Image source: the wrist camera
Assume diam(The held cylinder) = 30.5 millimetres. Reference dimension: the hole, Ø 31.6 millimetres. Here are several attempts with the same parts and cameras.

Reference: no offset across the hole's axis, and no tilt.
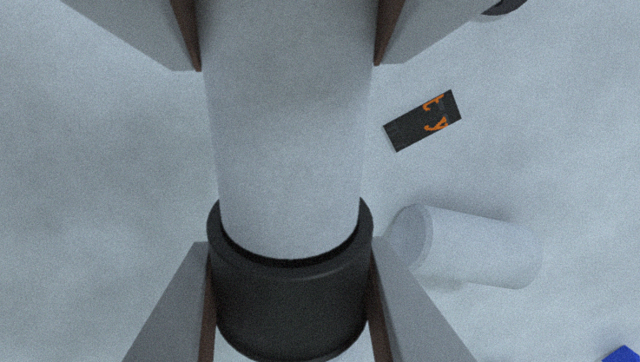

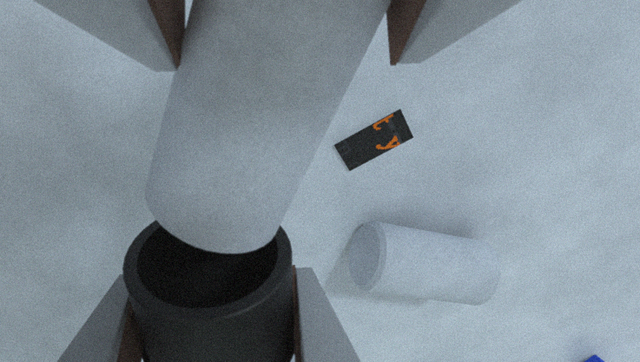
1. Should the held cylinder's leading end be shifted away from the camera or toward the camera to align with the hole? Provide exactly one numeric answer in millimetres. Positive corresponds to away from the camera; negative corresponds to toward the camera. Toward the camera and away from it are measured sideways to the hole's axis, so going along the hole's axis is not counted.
-5.7

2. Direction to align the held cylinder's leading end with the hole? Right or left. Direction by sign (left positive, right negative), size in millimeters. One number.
2.4

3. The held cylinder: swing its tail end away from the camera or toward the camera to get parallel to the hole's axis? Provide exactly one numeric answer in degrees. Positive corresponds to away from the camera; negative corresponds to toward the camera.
5

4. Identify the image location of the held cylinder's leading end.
(212, 208)

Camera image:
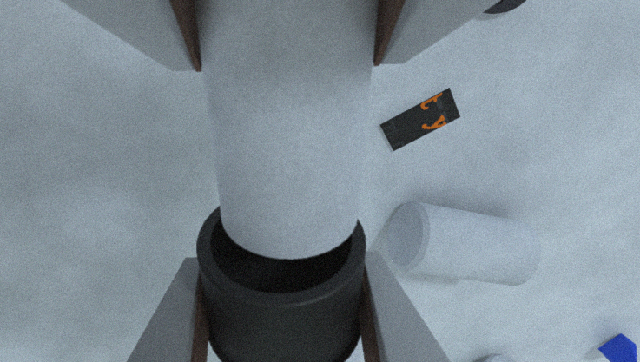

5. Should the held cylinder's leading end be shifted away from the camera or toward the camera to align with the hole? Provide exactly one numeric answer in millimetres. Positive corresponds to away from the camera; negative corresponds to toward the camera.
-4.4

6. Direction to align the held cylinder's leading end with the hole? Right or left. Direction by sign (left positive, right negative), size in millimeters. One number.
2.1

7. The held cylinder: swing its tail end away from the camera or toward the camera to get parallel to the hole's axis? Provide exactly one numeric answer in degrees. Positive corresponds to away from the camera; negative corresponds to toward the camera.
-3

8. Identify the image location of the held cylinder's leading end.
(289, 217)

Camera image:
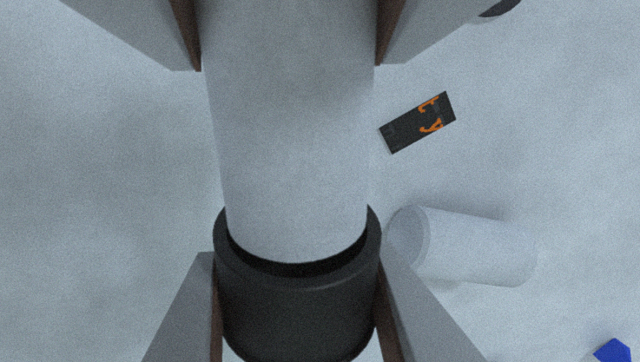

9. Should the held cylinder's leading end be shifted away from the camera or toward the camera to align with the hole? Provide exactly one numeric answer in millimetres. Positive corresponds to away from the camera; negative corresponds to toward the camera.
0.0

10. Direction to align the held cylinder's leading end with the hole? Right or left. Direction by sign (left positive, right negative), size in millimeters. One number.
0.1

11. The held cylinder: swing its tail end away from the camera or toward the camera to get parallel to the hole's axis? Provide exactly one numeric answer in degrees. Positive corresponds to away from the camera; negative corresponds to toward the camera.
-3

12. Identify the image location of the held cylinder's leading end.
(296, 223)

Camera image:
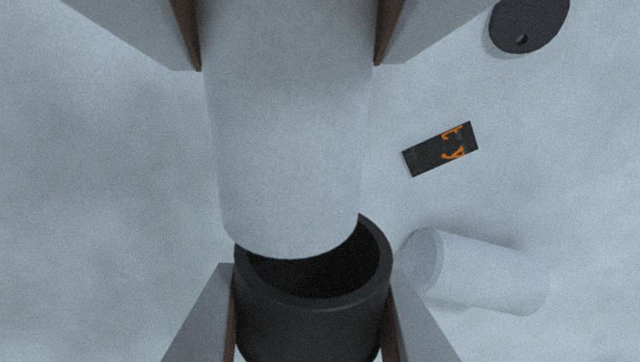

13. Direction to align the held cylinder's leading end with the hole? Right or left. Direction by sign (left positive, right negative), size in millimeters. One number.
-5.9

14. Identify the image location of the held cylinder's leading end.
(289, 217)

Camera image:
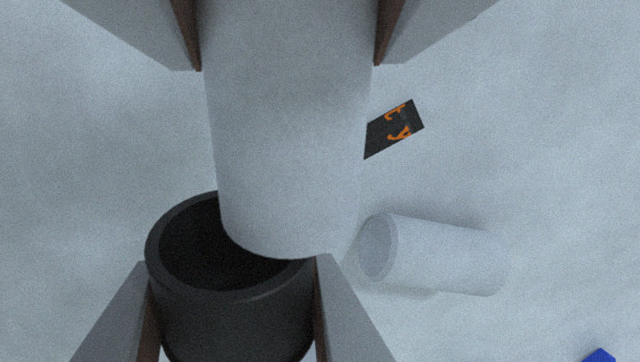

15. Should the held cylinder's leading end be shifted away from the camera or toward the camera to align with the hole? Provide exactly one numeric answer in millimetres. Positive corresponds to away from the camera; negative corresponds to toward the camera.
-3.1

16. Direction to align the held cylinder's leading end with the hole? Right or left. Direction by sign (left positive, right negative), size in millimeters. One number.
13.8

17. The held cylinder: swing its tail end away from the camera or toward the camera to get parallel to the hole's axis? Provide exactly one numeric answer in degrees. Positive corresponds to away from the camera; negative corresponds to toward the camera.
0

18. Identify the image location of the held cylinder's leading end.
(289, 217)

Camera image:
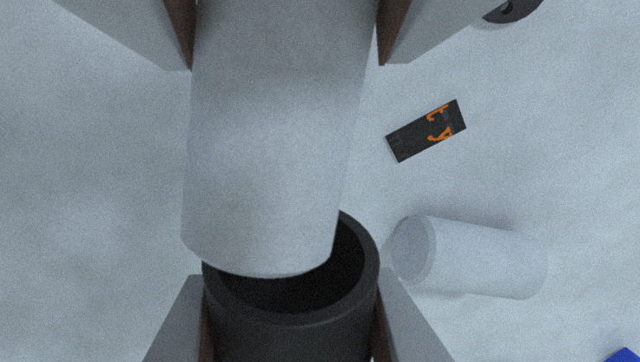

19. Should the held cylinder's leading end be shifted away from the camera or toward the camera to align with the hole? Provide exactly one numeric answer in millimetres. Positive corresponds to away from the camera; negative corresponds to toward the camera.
2.2

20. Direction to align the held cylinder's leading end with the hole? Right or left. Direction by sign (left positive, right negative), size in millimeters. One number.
-7.2

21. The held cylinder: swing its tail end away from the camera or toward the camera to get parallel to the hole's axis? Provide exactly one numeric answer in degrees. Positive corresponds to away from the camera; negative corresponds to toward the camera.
-20

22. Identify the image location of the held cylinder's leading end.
(255, 245)

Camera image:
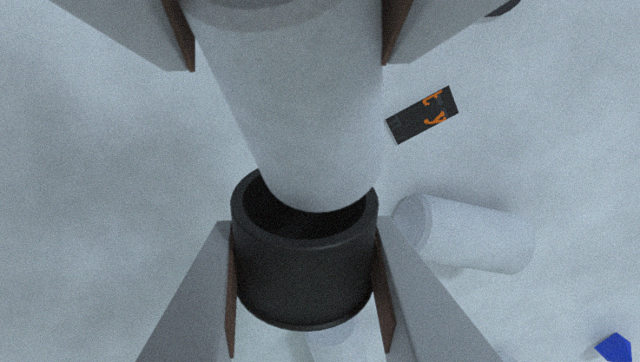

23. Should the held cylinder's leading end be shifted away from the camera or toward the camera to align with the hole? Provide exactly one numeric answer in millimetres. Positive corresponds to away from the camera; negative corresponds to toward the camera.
-4.1

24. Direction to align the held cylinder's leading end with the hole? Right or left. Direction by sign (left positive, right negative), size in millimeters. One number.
4.4

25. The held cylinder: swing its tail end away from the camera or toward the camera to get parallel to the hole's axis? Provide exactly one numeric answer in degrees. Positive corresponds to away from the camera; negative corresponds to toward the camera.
27

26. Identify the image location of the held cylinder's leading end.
(322, 159)
